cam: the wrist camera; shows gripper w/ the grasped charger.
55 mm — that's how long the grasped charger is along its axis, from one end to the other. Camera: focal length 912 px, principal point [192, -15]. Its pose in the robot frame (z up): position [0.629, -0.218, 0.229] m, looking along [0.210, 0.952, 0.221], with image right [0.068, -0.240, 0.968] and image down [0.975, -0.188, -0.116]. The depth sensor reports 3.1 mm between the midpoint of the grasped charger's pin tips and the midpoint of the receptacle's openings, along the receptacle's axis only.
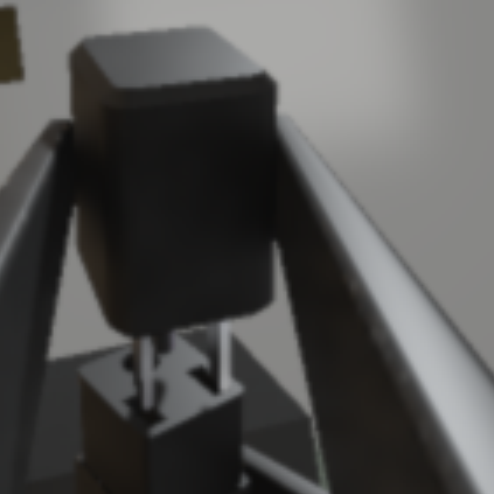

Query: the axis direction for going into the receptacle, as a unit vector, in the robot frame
[1.00, 0.00, -0.06]
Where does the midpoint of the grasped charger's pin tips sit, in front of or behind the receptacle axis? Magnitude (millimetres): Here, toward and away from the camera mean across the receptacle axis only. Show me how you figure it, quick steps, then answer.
Tip at [171, 369], receptacle at [159, 379]
Gap along the axis ≈ 3.1 mm
Pushed straight in, it lands at [172, 386]
Its miss has a component of 7.5 px toward the viewer
Scale that way ≈ 3.72 px/mm
Offset = 7.5 / 3.72 = 2.0 mm
=> In front, 2.0 mm
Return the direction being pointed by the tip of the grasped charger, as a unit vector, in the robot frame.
[1.00, 0.03, -0.06]
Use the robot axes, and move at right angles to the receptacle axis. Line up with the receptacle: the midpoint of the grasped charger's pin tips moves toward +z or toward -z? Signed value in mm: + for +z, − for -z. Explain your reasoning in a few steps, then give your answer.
Move to the right ≈ -2.1 mm, along [0.06, -0.20, 0.98]
Move away from the viewer ≈ 2.0 mm, along [0.01, 0.98, 0.20]
z: -2.1 × 0.98 + 2.0 × 0.2 = -1.7 mm
=> -1.7
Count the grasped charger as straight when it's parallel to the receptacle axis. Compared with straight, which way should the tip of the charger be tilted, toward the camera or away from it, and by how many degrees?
Toward the camera, 2°
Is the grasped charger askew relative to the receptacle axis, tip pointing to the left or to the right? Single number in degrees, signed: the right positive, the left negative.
0
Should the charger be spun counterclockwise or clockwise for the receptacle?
Counterclockwise
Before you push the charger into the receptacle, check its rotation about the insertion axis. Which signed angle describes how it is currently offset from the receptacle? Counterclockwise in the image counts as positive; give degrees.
-18°
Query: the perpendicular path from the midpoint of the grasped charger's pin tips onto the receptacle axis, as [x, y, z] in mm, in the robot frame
[-0.1, 2.4, -1.6]
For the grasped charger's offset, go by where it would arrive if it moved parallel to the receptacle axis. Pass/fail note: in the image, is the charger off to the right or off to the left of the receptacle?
Off to the right
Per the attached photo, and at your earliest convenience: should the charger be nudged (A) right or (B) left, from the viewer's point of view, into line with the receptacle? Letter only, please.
B
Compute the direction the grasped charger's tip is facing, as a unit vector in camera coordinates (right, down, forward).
[0.01, 0.97, 0.23]
